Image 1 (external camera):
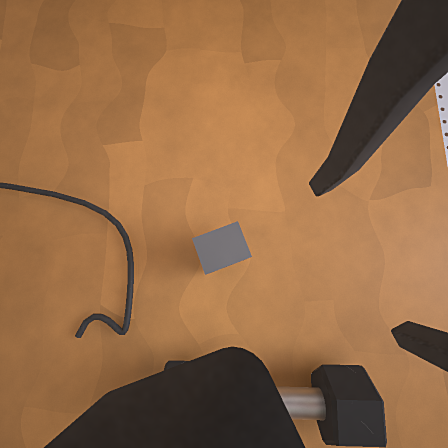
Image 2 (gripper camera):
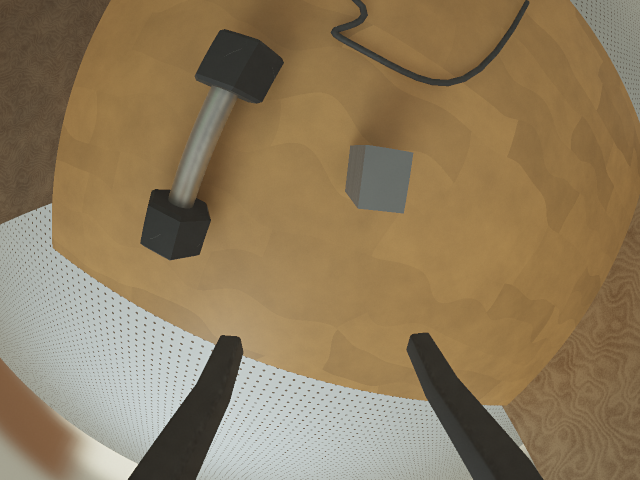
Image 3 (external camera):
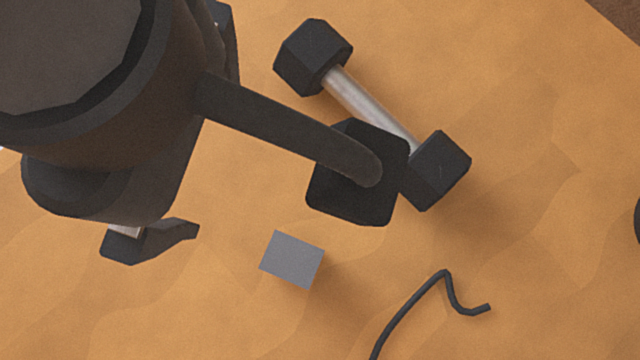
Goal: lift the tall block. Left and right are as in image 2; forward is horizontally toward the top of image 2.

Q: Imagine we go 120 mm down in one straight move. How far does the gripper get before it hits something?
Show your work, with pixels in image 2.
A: Path of the gripper's tip: (326, 347) to (319, 246)
Height above the table: 147 mm to 27 mm
Nothing is in the way.
Answer: All the way
